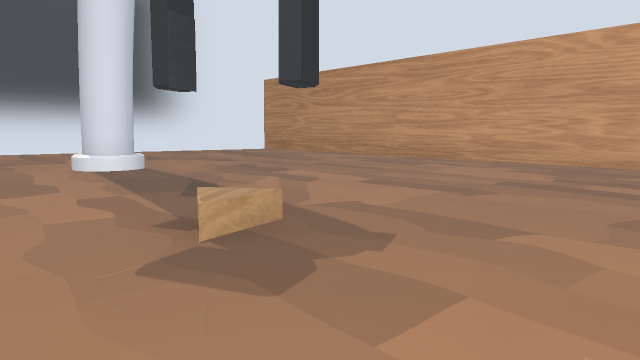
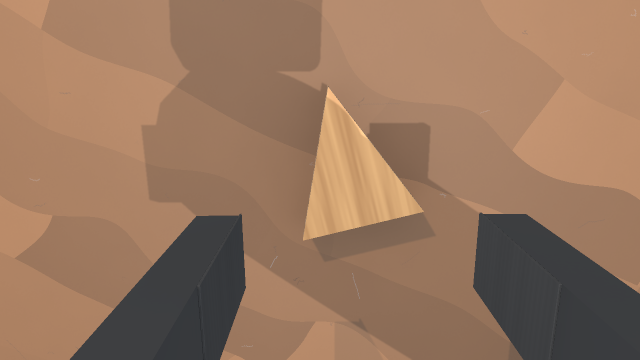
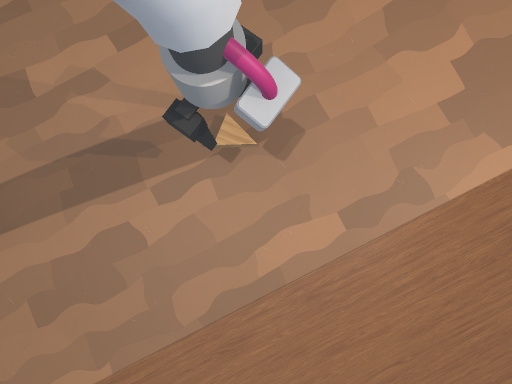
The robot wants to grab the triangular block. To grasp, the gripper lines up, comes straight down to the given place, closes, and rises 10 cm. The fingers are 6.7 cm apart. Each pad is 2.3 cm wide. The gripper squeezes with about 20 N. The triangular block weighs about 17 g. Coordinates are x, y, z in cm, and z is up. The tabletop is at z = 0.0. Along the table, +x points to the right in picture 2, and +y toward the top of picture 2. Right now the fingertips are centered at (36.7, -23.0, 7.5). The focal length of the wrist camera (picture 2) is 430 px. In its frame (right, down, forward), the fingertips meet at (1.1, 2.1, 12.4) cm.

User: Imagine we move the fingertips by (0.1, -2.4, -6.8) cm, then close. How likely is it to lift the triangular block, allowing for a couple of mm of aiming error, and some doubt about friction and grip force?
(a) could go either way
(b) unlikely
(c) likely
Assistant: a

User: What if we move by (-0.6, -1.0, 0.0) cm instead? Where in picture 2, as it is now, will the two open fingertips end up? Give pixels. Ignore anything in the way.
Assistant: (225, 282) and (453, 281)

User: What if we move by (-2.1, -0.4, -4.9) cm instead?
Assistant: (214, 210) and (380, 209)
